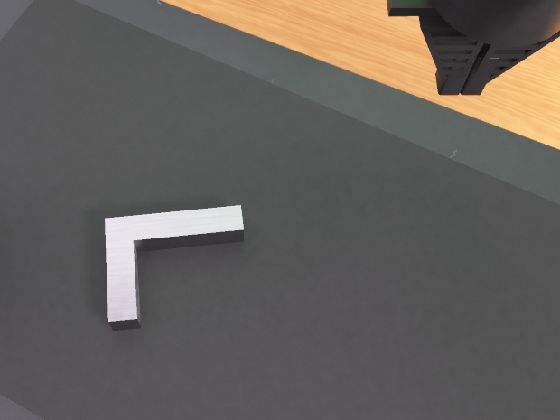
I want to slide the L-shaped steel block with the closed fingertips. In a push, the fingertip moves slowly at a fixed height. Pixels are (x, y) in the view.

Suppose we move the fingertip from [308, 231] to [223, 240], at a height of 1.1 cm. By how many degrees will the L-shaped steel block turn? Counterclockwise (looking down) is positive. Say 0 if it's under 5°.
0
